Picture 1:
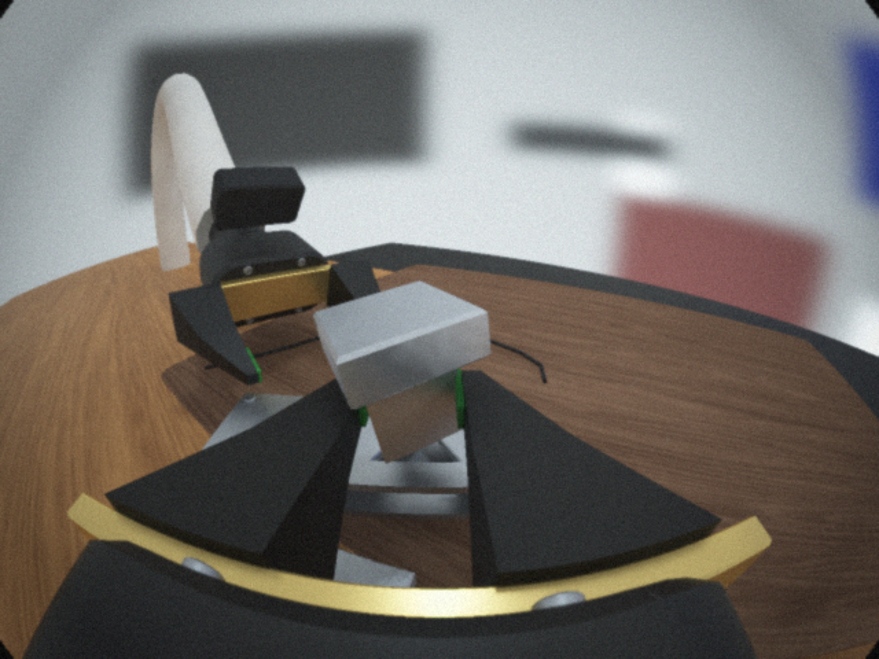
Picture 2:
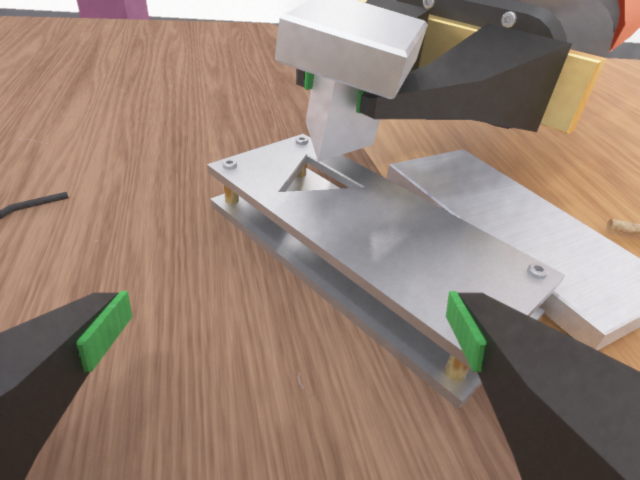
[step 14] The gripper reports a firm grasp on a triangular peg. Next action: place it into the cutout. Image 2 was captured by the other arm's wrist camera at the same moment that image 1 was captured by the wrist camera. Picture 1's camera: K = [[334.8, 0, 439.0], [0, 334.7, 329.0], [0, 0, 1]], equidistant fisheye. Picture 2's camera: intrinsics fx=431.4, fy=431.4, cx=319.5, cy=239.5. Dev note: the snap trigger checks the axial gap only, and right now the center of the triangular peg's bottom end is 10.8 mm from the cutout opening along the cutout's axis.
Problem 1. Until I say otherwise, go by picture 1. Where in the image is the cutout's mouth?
[417, 443]
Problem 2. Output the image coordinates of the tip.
[415, 432]
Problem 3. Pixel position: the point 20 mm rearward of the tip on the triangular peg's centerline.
[402, 376]
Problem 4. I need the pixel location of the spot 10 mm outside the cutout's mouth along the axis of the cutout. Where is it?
[416, 420]
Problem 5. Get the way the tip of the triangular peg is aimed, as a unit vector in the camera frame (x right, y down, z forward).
[0.14, 0.90, 0.41]
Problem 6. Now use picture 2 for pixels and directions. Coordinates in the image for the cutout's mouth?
[316, 176]
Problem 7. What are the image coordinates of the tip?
[332, 142]
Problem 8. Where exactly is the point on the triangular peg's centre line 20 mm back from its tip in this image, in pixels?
[345, 84]
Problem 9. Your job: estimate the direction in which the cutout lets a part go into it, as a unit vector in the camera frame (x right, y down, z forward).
[-0.07, 0.79, 0.61]
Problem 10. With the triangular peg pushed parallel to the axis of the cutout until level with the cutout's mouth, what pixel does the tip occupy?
[329, 170]
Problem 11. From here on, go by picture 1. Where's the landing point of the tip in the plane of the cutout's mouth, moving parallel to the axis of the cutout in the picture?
[417, 457]
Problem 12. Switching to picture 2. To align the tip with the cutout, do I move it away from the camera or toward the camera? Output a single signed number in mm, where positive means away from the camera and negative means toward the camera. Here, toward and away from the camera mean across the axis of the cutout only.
-4.9
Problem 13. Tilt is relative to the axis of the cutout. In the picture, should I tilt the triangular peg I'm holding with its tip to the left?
No
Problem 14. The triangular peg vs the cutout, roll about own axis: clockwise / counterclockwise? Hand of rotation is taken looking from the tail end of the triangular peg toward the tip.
counterclockwise
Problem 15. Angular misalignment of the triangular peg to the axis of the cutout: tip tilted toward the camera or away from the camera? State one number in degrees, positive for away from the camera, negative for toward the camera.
5
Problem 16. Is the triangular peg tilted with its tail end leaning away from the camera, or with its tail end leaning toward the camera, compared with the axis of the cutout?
toward
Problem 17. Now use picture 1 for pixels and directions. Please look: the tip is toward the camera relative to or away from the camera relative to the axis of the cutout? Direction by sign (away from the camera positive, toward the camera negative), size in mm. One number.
-6.5
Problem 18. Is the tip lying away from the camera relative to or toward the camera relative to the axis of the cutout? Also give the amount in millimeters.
6.5 mm toward
